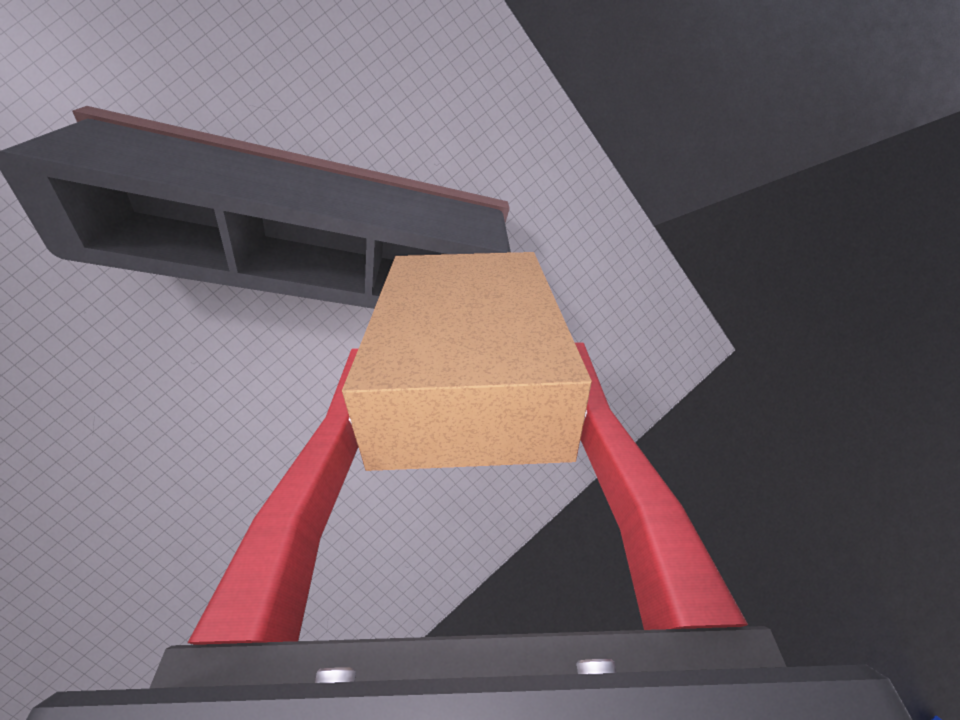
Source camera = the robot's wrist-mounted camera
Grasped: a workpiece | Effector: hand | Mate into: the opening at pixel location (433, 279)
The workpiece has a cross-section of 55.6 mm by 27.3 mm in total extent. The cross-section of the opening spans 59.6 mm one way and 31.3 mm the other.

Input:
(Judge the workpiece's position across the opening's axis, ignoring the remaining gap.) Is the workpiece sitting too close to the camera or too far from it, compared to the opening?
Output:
Too close
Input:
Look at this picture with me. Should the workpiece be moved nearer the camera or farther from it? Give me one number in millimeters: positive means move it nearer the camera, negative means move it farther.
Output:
-16.5 mm
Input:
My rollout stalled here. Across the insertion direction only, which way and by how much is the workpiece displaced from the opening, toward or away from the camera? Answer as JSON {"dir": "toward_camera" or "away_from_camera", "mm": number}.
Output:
{"dir": "toward_camera", "mm": 16.5}
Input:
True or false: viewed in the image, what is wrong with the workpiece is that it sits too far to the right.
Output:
True
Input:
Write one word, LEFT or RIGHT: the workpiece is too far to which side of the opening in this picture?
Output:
RIGHT
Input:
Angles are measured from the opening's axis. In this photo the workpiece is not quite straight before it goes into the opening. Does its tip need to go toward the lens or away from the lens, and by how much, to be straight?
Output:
Toward the lens, 9°
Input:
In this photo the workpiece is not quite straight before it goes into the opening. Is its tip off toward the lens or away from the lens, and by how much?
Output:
Away from the lens, 9°
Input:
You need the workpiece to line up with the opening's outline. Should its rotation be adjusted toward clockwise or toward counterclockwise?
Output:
It should be adjusted toward clockwise.
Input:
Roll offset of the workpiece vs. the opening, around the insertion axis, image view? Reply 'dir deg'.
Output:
ccw 14
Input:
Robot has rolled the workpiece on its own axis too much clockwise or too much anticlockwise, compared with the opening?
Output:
anticlockwise
